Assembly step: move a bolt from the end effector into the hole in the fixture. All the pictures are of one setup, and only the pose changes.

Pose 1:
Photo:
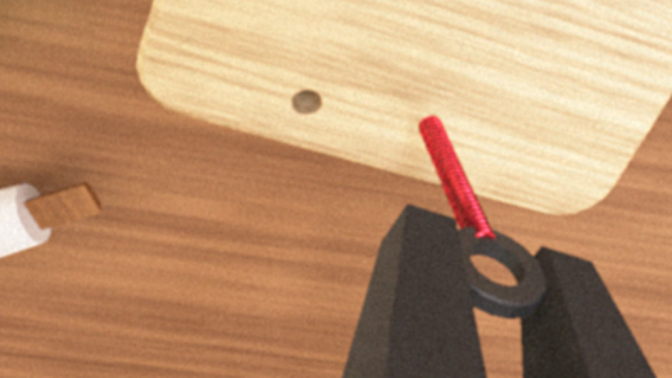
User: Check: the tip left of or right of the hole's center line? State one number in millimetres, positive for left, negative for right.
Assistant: -19

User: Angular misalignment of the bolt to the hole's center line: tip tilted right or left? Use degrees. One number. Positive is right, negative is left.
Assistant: -10

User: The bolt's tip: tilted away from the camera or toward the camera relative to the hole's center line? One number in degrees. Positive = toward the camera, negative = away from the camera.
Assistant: 1

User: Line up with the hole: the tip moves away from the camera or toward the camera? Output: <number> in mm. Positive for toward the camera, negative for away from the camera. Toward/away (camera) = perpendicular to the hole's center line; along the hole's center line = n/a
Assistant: 3
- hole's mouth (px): (306, 103)
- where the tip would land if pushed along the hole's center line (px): (427, 112)
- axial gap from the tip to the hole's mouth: 3 mm

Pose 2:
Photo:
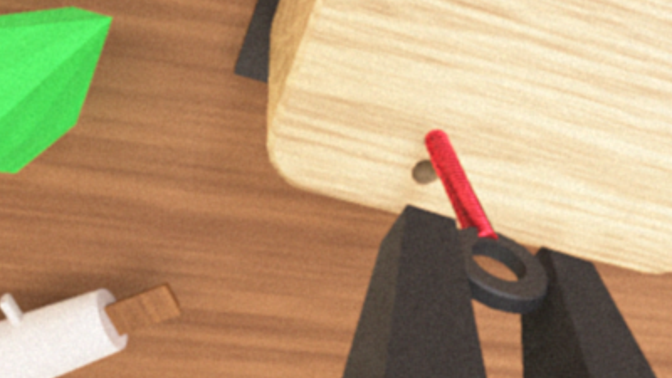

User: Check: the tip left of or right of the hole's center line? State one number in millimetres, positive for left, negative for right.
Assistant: -3

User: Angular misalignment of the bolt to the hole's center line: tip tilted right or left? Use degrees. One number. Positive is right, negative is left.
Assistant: -4

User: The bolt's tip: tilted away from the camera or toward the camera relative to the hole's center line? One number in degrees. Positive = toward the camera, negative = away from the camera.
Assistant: 4

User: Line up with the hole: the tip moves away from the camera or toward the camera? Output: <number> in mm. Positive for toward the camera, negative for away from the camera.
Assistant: -7
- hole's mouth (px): (426, 172)
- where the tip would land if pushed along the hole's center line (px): (432, 129)
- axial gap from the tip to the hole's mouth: 3 mm

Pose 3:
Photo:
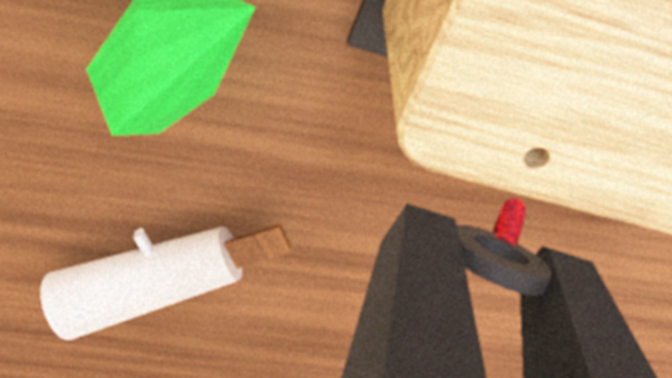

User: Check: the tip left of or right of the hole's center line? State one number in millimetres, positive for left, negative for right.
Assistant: 6

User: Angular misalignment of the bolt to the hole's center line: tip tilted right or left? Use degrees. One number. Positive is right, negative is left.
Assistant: 6

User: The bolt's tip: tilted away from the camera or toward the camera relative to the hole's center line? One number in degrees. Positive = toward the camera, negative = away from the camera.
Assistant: -32

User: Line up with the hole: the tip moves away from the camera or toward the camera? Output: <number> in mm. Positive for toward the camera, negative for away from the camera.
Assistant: -6
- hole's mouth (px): (536, 159)
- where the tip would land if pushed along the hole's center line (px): (495, 144)
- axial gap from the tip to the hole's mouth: 18 mm

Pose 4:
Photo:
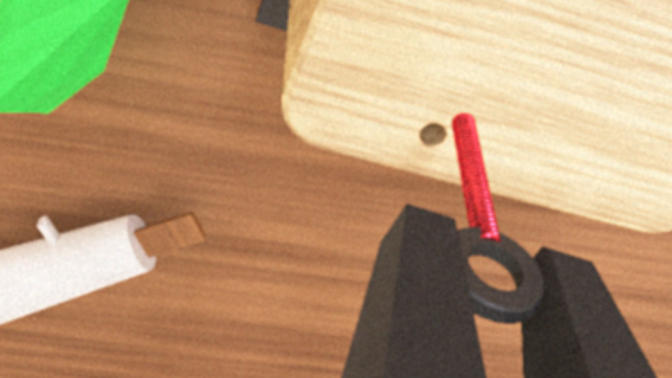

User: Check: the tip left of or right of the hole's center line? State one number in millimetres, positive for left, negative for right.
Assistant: -5

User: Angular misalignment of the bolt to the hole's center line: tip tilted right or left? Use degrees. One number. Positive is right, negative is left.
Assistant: 2

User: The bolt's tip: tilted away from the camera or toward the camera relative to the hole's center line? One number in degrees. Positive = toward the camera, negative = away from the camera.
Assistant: 3

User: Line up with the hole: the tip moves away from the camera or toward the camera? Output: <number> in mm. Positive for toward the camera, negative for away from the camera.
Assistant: -9
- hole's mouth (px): (433, 135)
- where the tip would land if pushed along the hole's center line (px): (454, 87)
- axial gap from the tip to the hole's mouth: 10 mm

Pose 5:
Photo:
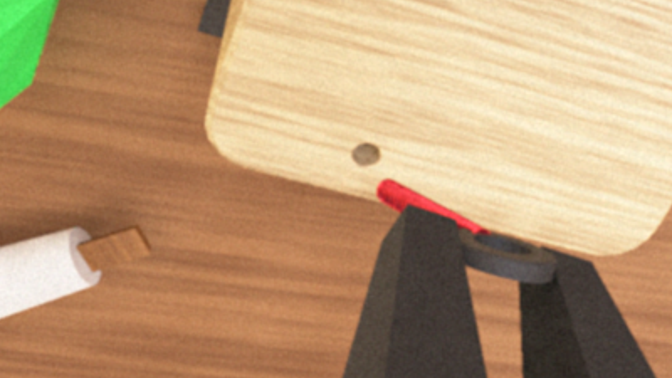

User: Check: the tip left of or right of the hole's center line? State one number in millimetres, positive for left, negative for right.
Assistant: -3

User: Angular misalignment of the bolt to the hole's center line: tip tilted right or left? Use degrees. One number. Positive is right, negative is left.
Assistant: -26

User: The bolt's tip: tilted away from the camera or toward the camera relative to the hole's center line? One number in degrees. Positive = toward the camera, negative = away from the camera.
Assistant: -21

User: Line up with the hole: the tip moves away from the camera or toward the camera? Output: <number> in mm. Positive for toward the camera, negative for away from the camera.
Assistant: 1
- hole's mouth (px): (366, 155)
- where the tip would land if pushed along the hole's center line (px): (383, 160)
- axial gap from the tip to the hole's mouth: 8 mm

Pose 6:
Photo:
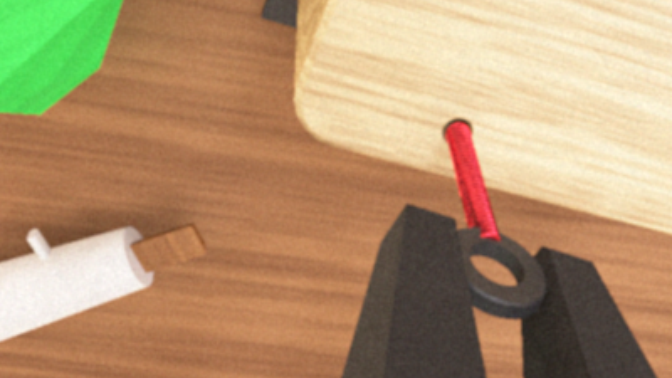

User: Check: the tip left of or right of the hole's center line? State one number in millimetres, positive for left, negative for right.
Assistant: 0

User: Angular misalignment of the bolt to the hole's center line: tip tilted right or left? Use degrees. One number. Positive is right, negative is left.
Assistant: 0

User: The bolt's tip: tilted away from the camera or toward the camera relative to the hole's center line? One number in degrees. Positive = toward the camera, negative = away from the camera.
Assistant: 0

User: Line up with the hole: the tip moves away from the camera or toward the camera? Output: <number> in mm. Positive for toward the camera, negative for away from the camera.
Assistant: 0
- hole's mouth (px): (457, 131)
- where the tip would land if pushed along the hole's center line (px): (457, 131)
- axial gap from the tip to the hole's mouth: 0 mm

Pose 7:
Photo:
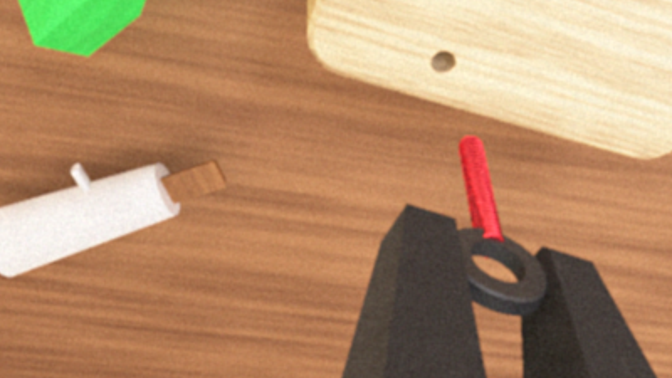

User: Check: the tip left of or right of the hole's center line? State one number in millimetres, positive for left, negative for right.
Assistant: -1

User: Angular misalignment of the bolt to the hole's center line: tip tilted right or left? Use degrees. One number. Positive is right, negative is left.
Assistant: 2

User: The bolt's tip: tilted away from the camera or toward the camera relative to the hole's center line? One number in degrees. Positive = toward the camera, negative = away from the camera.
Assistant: -6

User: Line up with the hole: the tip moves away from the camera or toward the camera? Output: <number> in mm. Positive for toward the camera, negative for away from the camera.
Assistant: -1
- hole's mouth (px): (443, 62)
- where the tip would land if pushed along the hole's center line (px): (446, 58)
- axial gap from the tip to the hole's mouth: 29 mm

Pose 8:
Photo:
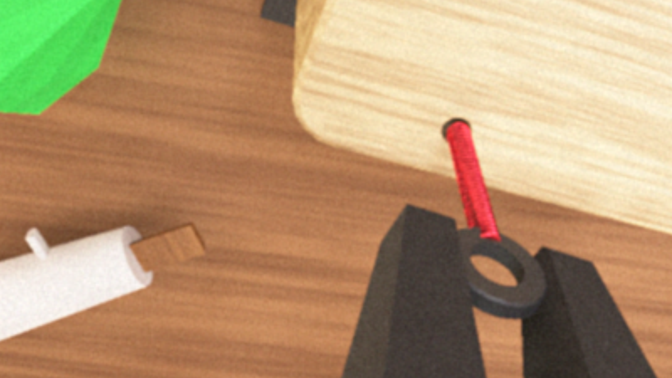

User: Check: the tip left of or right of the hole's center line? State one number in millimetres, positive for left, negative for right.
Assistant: 0

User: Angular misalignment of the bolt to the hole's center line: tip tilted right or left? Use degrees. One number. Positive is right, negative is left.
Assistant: 0

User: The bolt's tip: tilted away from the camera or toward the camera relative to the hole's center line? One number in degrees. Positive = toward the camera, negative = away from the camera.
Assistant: 0

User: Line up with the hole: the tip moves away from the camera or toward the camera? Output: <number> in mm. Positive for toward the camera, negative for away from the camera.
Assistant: 0
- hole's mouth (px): (456, 131)
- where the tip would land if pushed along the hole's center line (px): (458, 132)
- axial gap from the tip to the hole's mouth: 0 mm
